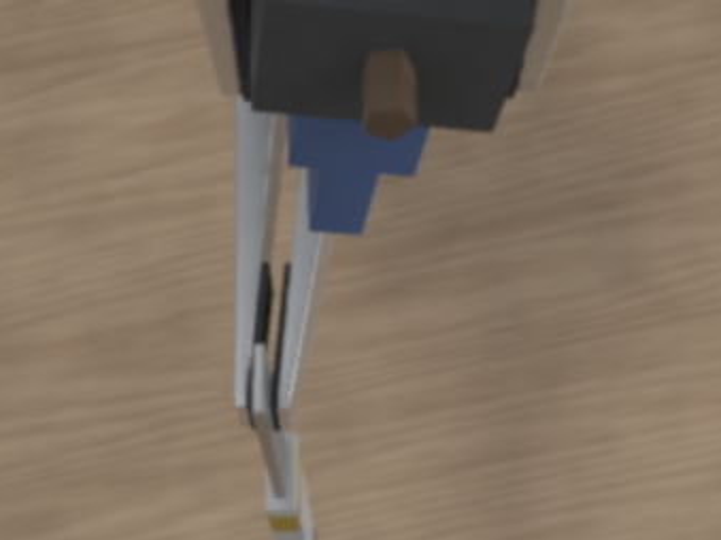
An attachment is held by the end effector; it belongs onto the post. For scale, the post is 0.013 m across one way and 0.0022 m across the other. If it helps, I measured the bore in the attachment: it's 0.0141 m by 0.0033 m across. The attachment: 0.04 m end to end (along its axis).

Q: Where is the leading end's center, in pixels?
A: (334, 175)
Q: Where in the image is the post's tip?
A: (257, 376)
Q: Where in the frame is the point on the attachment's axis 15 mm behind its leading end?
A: (353, 91)
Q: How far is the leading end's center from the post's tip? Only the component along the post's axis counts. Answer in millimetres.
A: 59.9 mm
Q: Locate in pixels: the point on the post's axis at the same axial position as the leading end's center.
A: (210, 180)
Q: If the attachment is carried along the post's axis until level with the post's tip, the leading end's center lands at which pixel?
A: (348, 373)
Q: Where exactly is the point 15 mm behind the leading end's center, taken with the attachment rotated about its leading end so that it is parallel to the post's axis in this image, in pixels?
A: (328, 100)
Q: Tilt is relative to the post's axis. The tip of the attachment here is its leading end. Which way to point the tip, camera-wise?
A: Away from the camera.
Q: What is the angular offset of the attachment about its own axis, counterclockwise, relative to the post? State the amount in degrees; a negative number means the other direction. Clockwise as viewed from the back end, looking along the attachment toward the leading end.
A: 0
